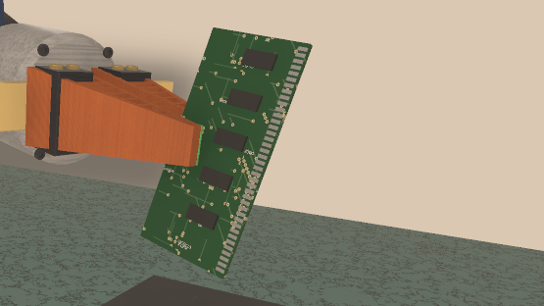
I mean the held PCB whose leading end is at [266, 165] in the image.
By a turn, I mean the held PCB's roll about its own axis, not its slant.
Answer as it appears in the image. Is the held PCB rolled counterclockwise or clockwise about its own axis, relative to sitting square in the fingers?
clockwise
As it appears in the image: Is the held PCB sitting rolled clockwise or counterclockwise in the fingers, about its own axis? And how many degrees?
18 degrees clockwise
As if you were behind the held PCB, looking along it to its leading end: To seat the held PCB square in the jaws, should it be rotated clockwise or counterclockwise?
clockwise
